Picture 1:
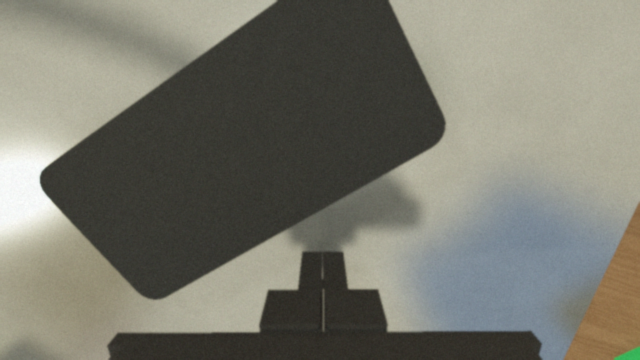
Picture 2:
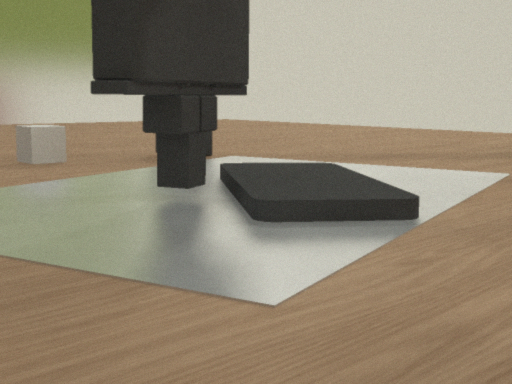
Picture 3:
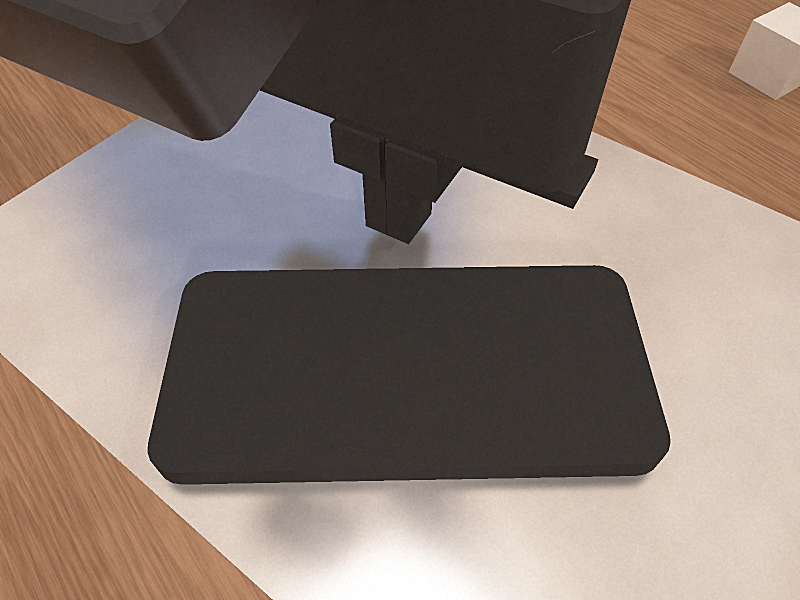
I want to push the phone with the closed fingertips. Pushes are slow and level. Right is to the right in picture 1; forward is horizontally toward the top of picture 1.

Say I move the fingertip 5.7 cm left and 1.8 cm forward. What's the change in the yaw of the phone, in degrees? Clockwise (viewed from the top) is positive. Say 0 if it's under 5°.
19
